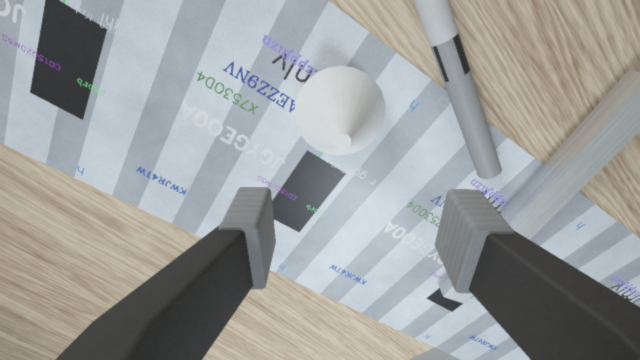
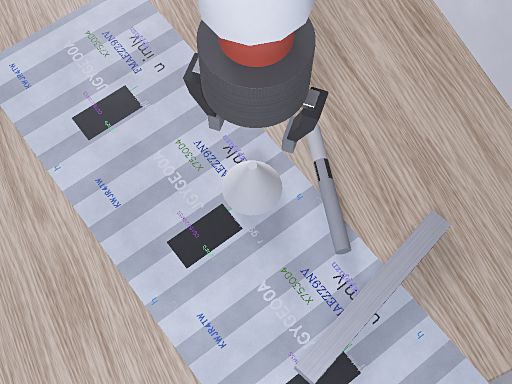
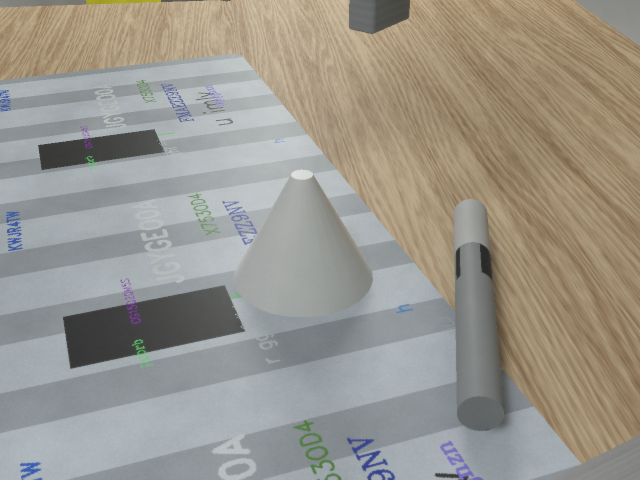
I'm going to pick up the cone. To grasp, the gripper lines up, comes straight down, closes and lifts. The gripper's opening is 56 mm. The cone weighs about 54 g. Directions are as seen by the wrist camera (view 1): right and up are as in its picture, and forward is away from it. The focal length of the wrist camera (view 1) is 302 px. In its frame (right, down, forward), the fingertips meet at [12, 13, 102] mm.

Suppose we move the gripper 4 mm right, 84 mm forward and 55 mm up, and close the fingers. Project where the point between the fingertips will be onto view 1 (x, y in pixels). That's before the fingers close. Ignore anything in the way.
[346, 111]

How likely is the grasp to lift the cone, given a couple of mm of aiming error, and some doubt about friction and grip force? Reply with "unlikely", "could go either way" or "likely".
could go either way

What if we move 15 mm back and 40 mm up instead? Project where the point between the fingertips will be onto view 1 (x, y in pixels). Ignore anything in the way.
[362, 85]

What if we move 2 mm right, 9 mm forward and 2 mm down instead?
[359, 221]
